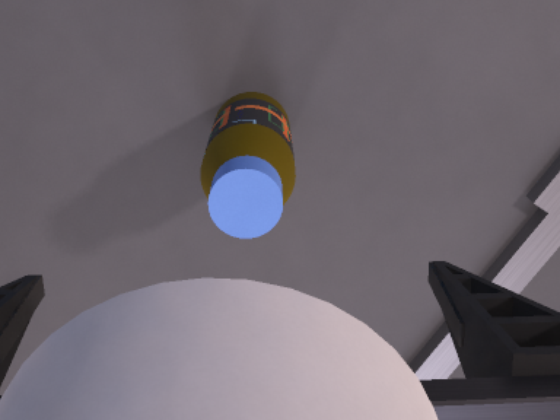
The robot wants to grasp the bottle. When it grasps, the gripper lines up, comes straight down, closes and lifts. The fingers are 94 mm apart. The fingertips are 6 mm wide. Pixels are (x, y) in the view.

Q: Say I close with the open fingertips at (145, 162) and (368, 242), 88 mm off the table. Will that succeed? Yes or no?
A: Yes
